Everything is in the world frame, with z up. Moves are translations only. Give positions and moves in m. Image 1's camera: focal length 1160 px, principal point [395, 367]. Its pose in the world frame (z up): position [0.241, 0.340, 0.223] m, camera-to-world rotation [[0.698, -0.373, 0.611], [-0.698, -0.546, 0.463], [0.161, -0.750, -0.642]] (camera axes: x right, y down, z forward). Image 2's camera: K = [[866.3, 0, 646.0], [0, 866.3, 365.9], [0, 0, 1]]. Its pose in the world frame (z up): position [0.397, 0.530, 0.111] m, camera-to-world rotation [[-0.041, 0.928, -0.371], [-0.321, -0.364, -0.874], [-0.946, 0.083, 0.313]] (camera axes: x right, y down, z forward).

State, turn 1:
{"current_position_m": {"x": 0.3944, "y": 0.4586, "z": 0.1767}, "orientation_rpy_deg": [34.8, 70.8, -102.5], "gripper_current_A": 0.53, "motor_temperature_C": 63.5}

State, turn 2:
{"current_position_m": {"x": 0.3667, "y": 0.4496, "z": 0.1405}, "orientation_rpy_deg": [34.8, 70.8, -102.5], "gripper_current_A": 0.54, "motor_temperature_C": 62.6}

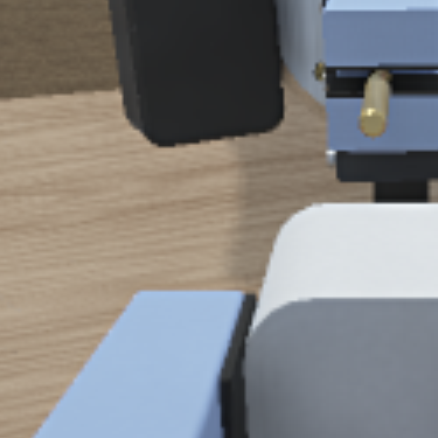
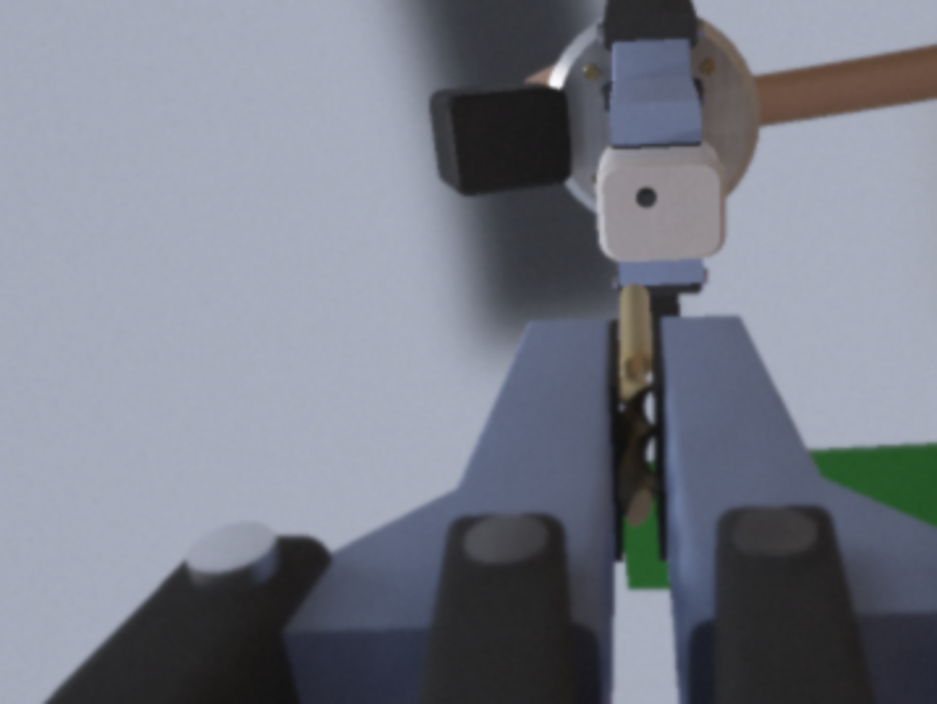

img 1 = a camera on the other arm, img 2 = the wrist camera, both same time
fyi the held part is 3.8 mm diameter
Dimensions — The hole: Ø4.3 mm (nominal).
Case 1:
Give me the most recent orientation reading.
[34.8, 70.8, -102.5]
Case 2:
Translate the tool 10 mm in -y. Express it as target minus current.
{"x": 0.0000, "y": -0.0100, "z": 0.0000}
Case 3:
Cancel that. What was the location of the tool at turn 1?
{"x": 0.3944, "y": 0.4586, "z": 0.1767}
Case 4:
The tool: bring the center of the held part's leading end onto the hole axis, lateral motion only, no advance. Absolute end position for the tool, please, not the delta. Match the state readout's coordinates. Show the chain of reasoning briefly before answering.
Now at {"x": 0.3667, "y": 0.4496, "z": 0.1405}
Move by {"x": -0.0001, "y": -0.0006, "z": -0.0018}
x: 0.3667 - 0.0001 = 0.3666
y: 0.4496 - 0.0006 = 0.4490
z: 0.1405 - 0.0018 = 0.1387
Answer: {"x": 0.3666, "y": 0.4490, "z": 0.1387}
